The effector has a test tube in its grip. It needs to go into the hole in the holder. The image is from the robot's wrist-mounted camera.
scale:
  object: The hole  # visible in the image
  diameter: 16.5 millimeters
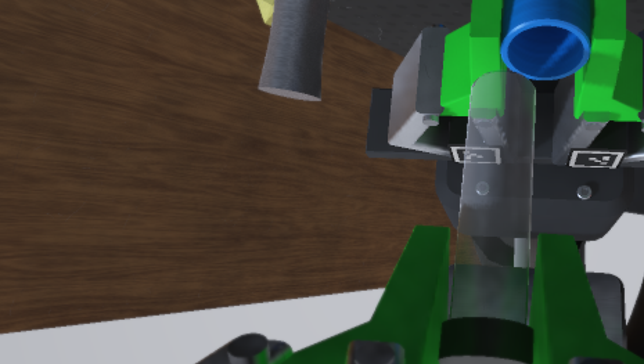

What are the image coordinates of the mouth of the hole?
[545, 53]
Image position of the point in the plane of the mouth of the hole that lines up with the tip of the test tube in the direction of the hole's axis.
[505, 55]
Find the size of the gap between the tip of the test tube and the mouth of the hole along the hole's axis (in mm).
9.0 mm
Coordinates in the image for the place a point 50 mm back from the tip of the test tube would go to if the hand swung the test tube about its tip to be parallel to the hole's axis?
[488, 319]
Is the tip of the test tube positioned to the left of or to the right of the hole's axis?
left
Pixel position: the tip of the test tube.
[503, 88]
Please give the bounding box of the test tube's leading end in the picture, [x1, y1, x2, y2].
[474, 70, 532, 106]
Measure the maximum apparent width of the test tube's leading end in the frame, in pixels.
58 px
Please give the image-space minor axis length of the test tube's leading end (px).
36 px
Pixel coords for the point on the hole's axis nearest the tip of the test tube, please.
[544, 87]
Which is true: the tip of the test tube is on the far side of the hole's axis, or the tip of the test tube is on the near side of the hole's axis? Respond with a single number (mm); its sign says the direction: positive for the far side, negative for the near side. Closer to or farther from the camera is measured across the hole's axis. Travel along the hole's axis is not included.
+1.0
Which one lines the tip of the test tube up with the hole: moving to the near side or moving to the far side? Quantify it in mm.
near side, 1.0 mm
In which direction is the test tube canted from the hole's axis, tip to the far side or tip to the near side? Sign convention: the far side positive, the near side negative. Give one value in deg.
0
